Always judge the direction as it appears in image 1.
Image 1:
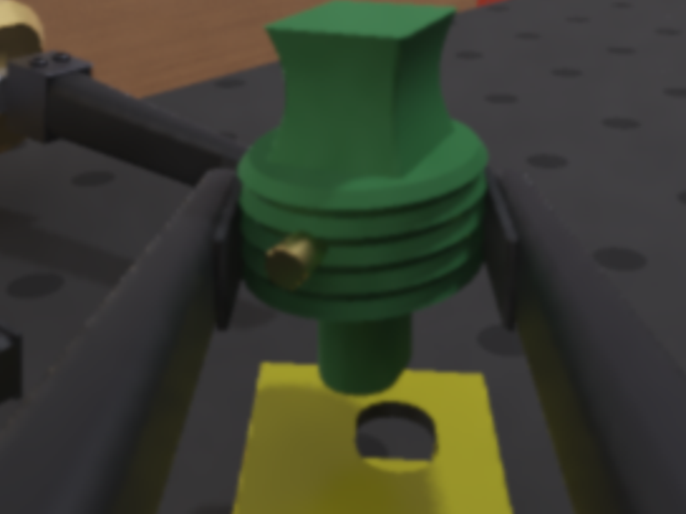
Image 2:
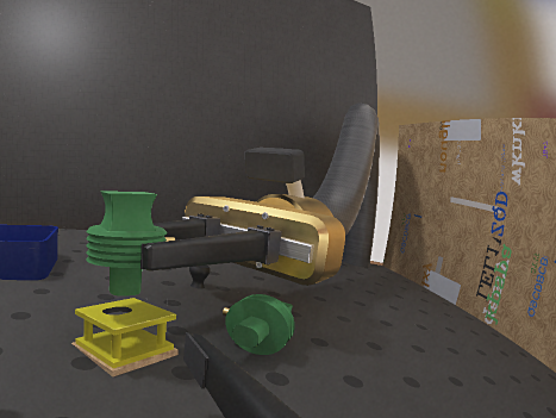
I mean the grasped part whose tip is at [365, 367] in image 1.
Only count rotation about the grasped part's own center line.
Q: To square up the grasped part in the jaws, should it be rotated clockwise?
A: No

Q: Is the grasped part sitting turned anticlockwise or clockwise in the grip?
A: Clockwise
